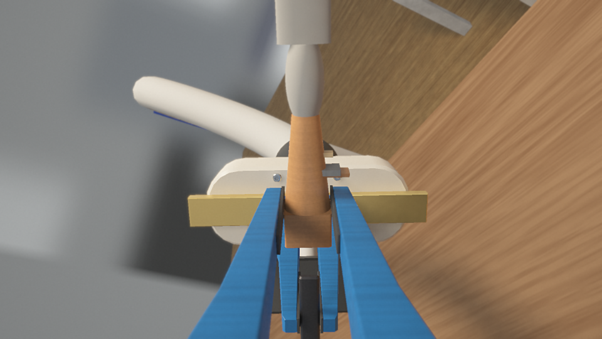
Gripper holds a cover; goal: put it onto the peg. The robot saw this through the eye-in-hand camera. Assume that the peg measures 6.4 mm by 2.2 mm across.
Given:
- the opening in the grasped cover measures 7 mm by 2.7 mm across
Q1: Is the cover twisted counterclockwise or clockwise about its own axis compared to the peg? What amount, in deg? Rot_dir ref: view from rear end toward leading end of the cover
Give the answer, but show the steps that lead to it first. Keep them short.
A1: Across its leading end, its midline runs from (285, 240) to (330, 239)
Matched to the peg, that would run from (285, 240) to (330, 239)
So it's rolled about 0°
Answer: 0°

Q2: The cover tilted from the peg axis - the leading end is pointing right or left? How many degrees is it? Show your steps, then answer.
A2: Leading end at (308, 239)
50 mm back along its center line: (304, 78)
If it were straight, that would be at (305, 78)
The difference has a component of 0.3 px left
At about 3.71 px/mm, that's 0.3 / 3.71 = 0.1 mm
Its rear end leans asin(0.1 / 50) = 0° that way
Answer: 0°

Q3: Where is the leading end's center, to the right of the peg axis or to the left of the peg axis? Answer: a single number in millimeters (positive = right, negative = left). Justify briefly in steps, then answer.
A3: Leading end at (308, 239), peg at (309, 275)
Gap along the axis ≈ 9.8 mm
Pushed straight on, it lands at (308, 266)
Its miss has a component of 0.1 px left
Scale that way ≈ 3.16 px/mm
Offset = 0.1 / 3.16 = 0.0 mm
Answer: 0.0

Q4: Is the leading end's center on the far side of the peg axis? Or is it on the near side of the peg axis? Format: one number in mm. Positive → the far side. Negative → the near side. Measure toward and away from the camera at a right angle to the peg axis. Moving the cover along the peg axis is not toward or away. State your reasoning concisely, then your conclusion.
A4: Leading end at (308, 239), peg at (309, 275)
Gap along the axis ≈ 9.8 mm
Pushed straight on, it lands at (308, 266)
Its miss has a component of 9.5 px to the far side
Scale that way ≈ 1.87 px/mm
Offset = 9.5 / 1.87 = 5.1 mm
Answer: +5.1

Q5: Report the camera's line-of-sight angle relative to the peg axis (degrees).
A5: 54°

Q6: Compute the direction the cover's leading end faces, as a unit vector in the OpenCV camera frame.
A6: [0.03, 0.93, 0.36]

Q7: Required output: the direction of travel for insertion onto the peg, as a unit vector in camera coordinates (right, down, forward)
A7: [0.02, 0.93, 0.36]
